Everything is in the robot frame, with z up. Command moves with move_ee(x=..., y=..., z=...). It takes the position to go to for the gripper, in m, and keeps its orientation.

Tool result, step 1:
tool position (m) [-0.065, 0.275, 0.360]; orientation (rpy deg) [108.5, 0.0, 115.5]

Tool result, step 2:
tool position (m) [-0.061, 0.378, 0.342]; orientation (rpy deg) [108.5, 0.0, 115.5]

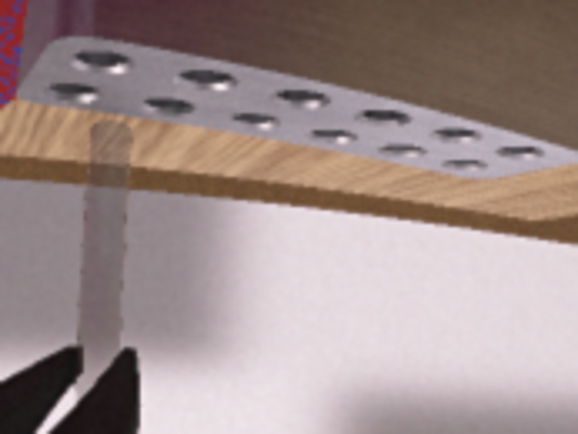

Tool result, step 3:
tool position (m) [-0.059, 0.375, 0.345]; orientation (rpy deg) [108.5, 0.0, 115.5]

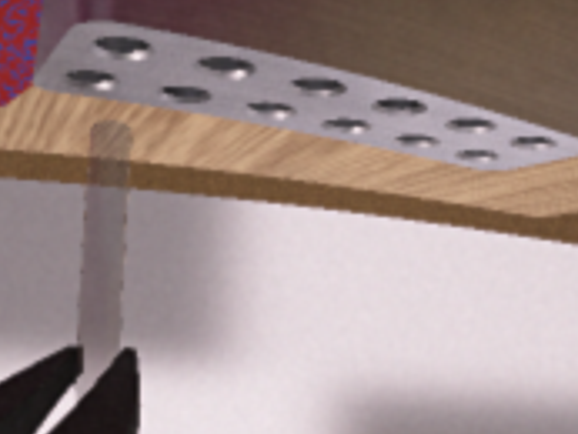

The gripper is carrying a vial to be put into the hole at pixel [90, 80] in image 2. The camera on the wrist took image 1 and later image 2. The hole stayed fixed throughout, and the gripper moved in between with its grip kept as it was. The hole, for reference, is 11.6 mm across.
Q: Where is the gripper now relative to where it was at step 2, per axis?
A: [0.002, -0.003, 0.003]

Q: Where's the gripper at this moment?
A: [-0.059, 0.375, 0.345]

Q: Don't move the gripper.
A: move_ee(x=-0.059, y=0.375, z=0.345)
